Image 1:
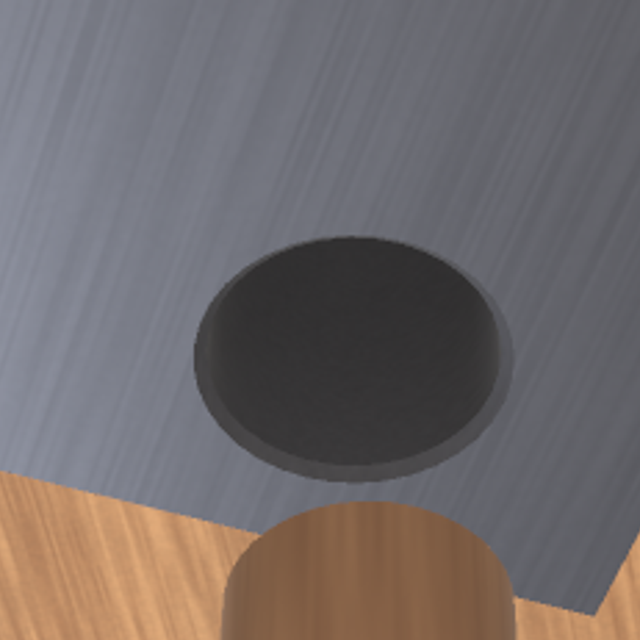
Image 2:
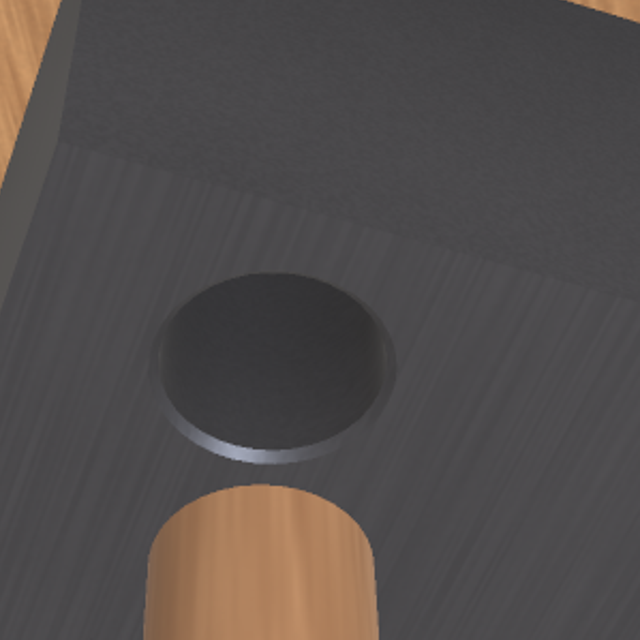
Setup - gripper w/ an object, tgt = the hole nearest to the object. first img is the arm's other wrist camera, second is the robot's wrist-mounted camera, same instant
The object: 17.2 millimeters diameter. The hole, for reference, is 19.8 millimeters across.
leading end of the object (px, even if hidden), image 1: (368, 588)
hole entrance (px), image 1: (353, 363)
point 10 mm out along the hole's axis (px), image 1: (353, 467)
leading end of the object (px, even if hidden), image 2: (261, 552)
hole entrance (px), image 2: (272, 370)
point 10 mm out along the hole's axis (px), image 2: (273, 450)
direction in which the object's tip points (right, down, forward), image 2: [0.00, -0.51, 0.86]
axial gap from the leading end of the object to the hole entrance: 21 mm
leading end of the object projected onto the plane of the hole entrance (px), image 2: (261, 374)
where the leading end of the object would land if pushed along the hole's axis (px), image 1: (368, 357)

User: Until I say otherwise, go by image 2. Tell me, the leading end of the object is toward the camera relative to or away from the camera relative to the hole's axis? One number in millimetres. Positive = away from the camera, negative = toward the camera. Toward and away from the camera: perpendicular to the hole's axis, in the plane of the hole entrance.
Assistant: 0
